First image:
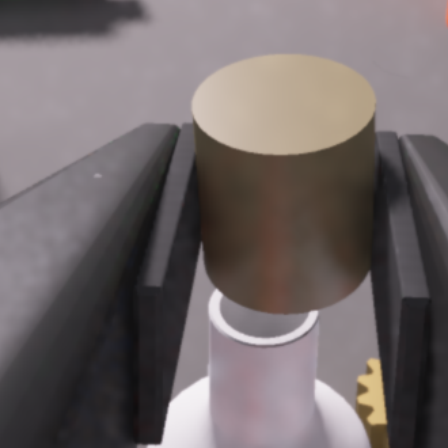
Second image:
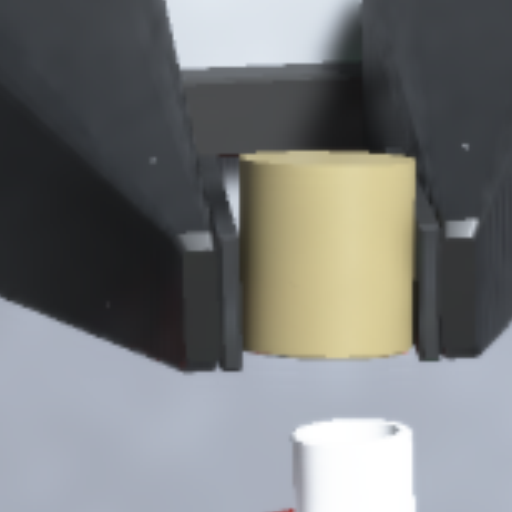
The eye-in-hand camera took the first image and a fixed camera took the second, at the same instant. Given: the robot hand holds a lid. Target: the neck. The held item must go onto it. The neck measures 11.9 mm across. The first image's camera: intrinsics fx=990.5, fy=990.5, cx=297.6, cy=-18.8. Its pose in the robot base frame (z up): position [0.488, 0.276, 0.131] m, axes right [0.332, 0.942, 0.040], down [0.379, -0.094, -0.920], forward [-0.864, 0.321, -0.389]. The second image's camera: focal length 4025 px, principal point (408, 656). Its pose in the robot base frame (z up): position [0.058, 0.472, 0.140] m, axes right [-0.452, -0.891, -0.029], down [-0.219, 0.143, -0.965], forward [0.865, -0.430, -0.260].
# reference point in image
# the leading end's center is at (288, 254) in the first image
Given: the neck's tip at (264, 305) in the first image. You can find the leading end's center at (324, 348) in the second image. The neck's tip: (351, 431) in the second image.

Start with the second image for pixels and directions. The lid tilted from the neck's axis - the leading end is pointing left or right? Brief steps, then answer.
Leading end at (324, 348)
10 mm back along its center line: (326, 246)
If it were straight, that would be at (320, 247)
The difference has a component of 5.2 px right
At about 10.21 px/mm, that's 5.2 / 10.21 = 0.5 mm
Its top leans asin(0.5 / 10) = 3° that way, so its leading end points left
So: left
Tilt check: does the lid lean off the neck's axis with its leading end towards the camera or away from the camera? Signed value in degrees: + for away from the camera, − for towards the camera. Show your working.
If it were straight, the lid would be seen about 79° from end-on
It's seen about 83° from end-on
Its top leans 83 - 79 = 4° away from the camera, so its leading end points towards the camera
So: -4
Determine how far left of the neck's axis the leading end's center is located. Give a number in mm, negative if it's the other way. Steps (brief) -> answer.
Leading end at (324, 348), neck at (351, 431)
Gap along the axis ≈ 8.1 mm
Pushed straight on, it lands at (327, 429)
Its miss has a component of 23.9 px left
Scale that way ≈ 10.11 px/mm
Offset = 23.9 / 10.11 = 2.4 mm
So: 2.4
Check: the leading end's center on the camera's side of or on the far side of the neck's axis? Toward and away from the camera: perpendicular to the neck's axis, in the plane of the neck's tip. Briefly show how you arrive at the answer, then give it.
The second image: leading end at (324, 348), neck at (351, 431)
The first image: leading end at (288, 254), neck at (264, 305)
Let g be the gap along the axis, d the offset away from the second image's camera, and s the offset to the right in the second image
s ≈ -2.4 mm
In the second image it looks 8.2 mm out along the axis: 0.98 g + 0.21 d = 8.2
In the first image it looks 5.0 mm out along the axis: 0.75 g - 0.65 d + 0.07 s = 5.0
Solving: g = 8.1 mm, d = 1.4 mm
So: far side
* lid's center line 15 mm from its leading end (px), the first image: (284, 131)
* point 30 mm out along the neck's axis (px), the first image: (273, 54)
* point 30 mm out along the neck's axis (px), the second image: (340, 125)
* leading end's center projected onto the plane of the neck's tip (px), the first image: (285, 316)
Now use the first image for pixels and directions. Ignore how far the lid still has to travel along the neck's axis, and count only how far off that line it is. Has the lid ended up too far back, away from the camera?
No
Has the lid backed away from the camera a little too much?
No
